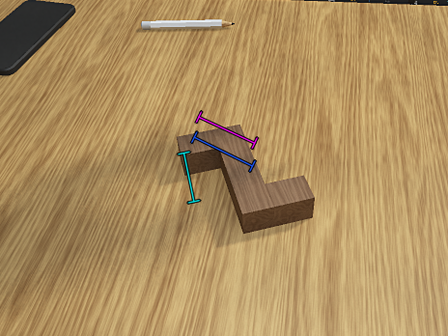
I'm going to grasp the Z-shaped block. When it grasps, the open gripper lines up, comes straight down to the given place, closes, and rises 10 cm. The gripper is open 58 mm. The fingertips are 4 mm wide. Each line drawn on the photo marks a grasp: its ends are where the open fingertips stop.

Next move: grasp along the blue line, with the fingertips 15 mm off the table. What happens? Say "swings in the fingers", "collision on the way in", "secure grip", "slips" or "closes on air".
collision on the way in
